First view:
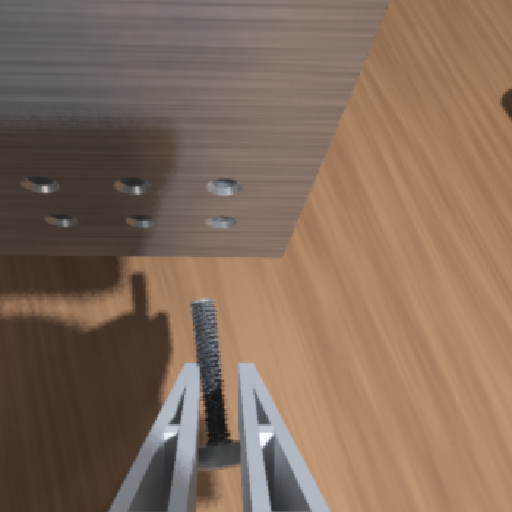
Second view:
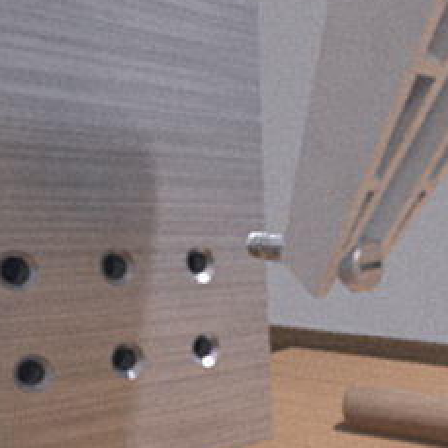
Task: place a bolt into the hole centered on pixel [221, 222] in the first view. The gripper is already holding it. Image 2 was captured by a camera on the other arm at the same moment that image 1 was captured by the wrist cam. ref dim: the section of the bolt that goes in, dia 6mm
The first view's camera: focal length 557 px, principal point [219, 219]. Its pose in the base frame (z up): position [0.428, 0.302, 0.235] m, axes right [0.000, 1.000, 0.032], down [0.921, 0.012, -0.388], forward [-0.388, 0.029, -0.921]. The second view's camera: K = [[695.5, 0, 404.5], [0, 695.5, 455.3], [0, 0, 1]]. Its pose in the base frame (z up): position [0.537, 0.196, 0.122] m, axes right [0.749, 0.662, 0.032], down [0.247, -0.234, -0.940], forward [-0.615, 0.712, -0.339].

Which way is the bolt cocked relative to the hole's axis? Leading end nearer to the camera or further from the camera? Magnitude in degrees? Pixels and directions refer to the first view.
4 deg nearer
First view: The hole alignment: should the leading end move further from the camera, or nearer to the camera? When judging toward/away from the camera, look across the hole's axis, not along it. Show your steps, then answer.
The first view: leading end at [202, 301], hole at [221, 222]
The second view: leading end at [255, 245], hole at [205, 349]
Let g be the gap along the axis, d the offset away from the first view's camera, and s the offset to the right in the first view
s ≈ -4.7 mm
In the first view it looks 18.0 mm out along the axis: 0.92 g + 0.38 d + 0.01 s = 18.0
In the second view it looks -27.0 mm across the axis (down is positive): 0.93 d - 0.36 s = -27.0
Solving: g = 32.4 mm, d = -30.9 mm
=> further
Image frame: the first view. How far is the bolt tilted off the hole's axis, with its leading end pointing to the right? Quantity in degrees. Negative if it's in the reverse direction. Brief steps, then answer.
Leading end at [202, 301]
30 mm back along its center line: [218, 443]
If it were straight, that would be at [200, 444]
The difference has a component of 18.2 px to the right
At about 4.82 px/mm, that's 18.2 / 4.82 = 3.8 mm
Its rear end leans asin(3.8 / 30) = 7° that way, so its leading end points to the left
=> -7
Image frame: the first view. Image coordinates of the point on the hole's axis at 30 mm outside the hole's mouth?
[221, 321]
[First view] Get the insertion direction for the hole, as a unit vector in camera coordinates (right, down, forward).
[0.00, -0.92, 0.39]
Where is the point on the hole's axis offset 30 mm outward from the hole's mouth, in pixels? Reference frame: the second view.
[271, 366]
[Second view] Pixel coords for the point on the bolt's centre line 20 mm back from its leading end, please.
[319, 256]
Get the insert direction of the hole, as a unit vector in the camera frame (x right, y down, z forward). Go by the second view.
[-0.75, -0.25, 0.61]
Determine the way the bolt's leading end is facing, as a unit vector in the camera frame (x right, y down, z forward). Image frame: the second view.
[-0.82, -0.28, 0.49]
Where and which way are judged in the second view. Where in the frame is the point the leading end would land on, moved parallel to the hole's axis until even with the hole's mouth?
[181, 237]
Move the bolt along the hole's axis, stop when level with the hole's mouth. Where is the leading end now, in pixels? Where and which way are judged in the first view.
[203, 174]
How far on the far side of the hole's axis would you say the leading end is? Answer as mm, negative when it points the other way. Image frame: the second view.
-12.2
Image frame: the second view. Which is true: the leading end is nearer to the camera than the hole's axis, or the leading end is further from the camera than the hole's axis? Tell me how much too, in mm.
12.2 mm nearer
